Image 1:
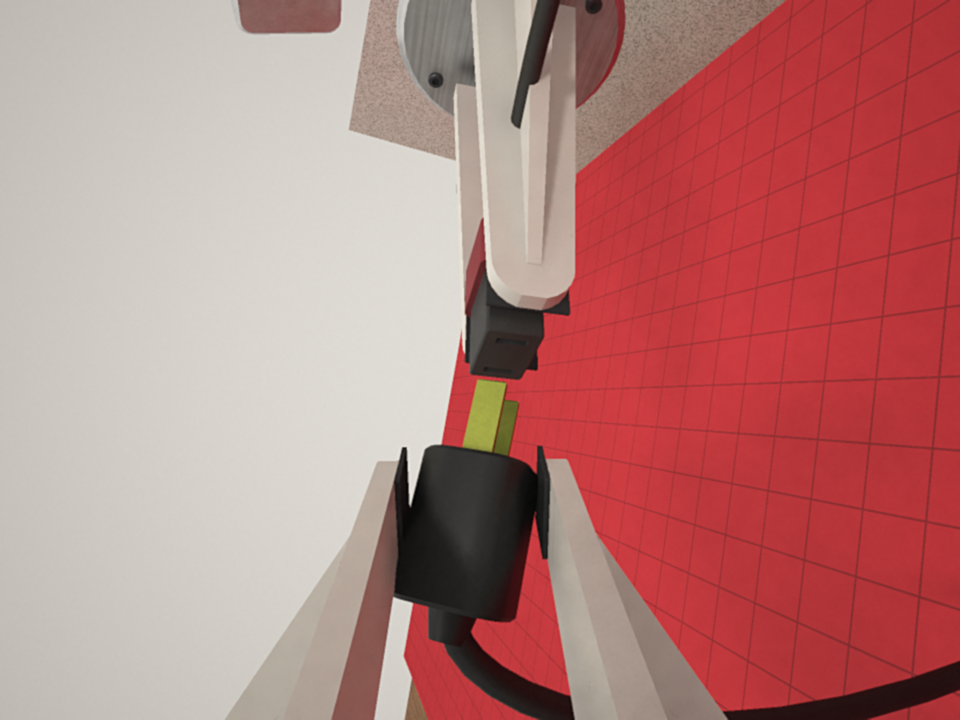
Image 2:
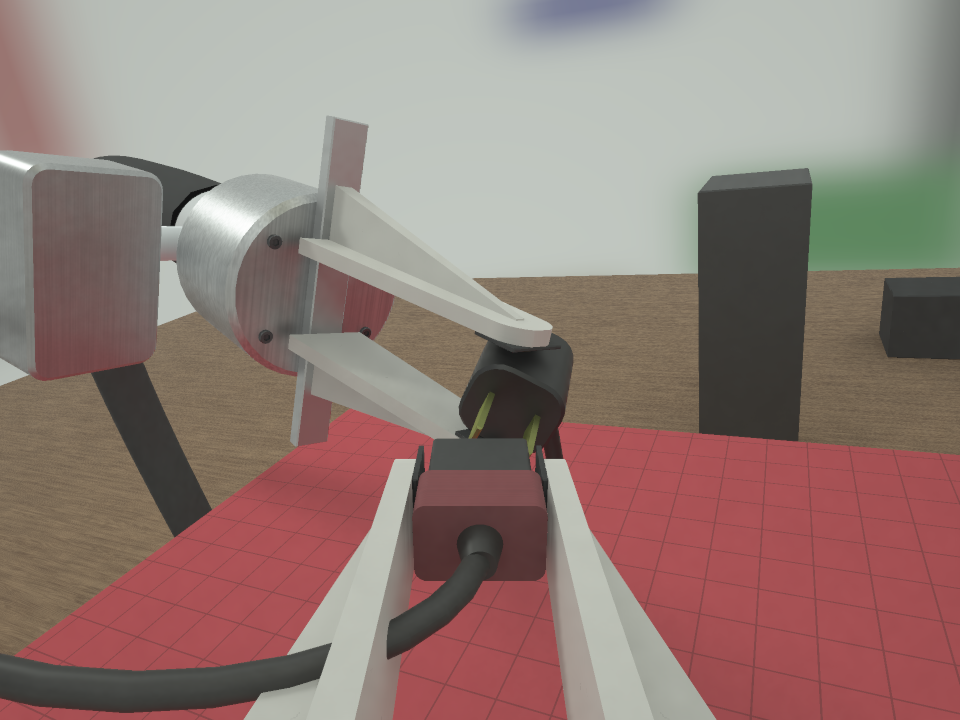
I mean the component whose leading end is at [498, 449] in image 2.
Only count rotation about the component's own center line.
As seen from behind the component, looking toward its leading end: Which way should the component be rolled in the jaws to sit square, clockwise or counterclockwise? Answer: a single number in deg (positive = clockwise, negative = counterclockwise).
+15.6
